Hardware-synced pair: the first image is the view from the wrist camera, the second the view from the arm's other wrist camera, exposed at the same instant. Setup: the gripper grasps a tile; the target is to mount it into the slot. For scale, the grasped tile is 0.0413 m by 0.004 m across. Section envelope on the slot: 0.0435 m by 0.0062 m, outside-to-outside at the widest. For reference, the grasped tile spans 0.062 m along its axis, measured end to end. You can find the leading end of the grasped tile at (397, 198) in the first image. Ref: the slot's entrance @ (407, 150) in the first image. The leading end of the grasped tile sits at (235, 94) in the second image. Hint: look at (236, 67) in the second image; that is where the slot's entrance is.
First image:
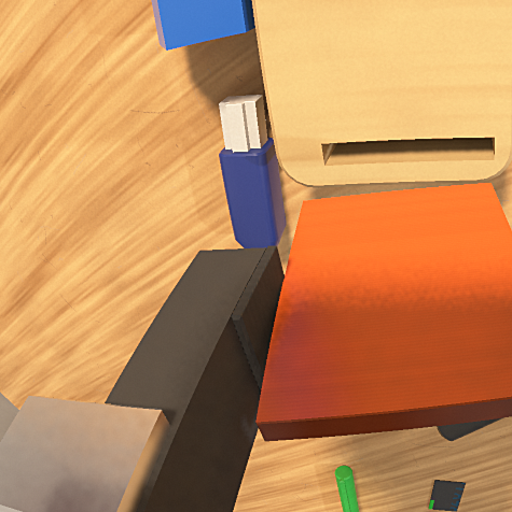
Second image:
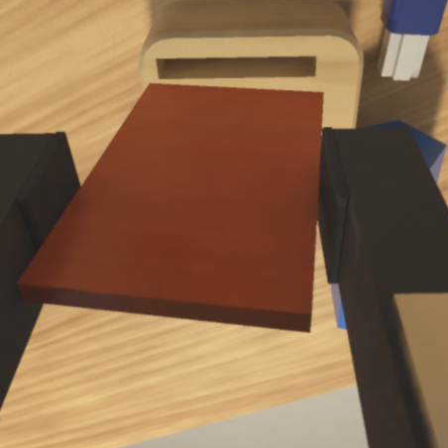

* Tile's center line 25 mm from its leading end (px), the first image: (402, 260)
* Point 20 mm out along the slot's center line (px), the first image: (397, 185)
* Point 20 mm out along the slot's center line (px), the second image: (234, 103)
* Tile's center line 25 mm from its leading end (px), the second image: (214, 155)
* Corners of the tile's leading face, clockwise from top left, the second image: (149, 82), (324, 91), (322, 106), (152, 97)
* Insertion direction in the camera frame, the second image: [-0.01, -0.60, 0.80]
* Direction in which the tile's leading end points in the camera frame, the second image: [0.14, -0.60, 0.79]
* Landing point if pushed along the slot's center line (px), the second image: (237, 58)
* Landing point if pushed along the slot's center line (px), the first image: (406, 161)
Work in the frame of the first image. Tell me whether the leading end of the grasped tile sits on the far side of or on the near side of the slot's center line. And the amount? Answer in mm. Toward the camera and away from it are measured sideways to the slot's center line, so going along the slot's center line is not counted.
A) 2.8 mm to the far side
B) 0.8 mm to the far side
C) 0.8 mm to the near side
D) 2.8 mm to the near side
A
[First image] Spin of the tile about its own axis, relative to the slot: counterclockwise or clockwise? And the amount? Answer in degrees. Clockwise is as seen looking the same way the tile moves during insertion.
0°
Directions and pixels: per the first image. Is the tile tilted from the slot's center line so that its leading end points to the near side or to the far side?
Far side
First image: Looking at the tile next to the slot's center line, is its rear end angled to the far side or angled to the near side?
Near side
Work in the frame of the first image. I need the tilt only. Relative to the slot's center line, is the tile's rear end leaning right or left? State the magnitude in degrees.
8° right
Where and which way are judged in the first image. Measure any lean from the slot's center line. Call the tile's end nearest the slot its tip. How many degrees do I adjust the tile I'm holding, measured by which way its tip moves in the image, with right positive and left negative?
8°
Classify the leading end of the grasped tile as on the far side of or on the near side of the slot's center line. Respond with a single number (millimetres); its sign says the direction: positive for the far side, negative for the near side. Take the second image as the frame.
-2.8
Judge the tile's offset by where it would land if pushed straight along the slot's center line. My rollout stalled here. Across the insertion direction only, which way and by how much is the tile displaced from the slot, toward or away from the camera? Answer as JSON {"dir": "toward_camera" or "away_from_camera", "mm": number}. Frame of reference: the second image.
{"dir": "toward_camera", "mm": 2.8}
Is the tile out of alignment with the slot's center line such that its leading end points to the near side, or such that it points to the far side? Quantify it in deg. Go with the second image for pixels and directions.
1° to the near side
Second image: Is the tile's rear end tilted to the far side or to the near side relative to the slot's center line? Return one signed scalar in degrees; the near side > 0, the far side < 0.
-1
